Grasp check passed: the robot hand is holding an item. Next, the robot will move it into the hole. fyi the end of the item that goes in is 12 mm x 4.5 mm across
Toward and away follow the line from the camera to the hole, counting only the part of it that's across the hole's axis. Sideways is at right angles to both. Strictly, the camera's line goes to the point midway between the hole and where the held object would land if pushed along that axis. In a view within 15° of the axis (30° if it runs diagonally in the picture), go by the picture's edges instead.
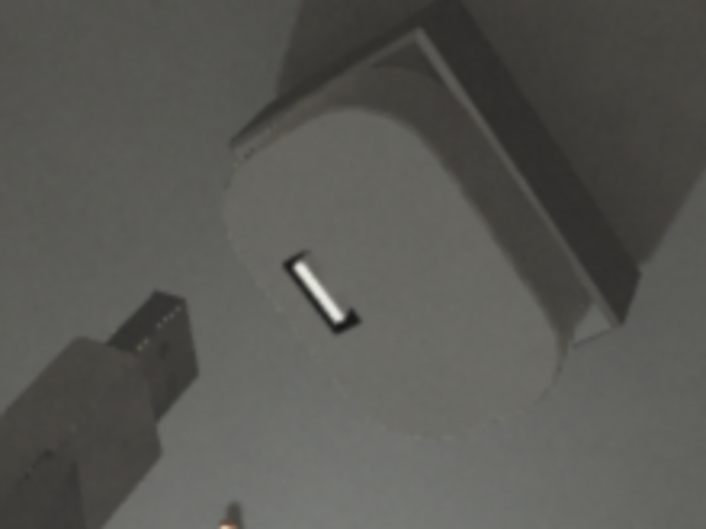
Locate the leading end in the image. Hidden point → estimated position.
(178, 332)
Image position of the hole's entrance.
(321, 293)
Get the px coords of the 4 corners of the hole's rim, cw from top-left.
(279, 263), (307, 248), (363, 322), (335, 336)
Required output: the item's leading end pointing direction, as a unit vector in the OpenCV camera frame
[0.36, -0.65, 0.67]
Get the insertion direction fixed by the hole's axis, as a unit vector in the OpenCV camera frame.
[0.22, -0.61, 0.76]
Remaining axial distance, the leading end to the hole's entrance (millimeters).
22.4 mm
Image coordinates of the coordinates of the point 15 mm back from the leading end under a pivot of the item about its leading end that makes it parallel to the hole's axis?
(120, 405)
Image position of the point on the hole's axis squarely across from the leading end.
(253, 389)
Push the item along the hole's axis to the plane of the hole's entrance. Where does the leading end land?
(253, 240)
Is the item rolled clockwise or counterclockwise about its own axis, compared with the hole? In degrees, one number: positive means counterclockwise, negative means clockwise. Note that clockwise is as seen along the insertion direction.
-37
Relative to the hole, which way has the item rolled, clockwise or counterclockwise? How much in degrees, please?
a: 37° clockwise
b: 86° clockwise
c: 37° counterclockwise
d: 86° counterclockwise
a
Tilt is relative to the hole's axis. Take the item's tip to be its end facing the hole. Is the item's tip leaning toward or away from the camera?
It's leaning toward the camera.
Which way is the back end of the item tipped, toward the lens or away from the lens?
Away from the lens
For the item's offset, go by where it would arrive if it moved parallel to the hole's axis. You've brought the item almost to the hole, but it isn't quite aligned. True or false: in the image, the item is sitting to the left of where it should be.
True
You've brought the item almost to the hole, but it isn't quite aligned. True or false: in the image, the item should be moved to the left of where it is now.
False
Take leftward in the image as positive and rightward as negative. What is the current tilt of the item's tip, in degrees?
-4°
